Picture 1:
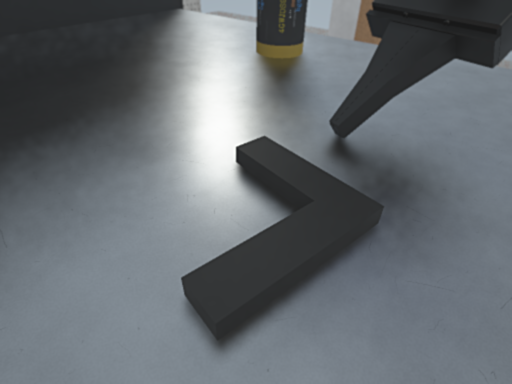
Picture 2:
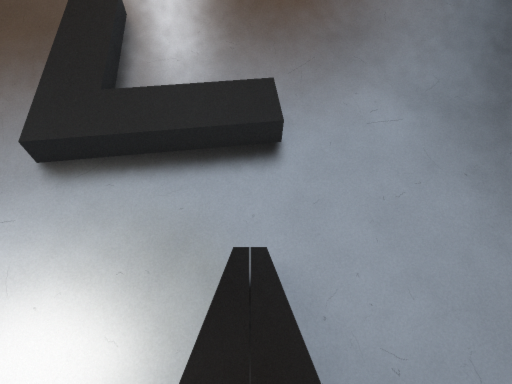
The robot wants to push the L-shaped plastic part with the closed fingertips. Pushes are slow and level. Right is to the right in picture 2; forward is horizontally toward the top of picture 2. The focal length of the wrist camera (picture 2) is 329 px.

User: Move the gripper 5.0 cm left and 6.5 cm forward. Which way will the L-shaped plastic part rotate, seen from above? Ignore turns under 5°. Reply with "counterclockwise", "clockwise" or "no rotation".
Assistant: no rotation
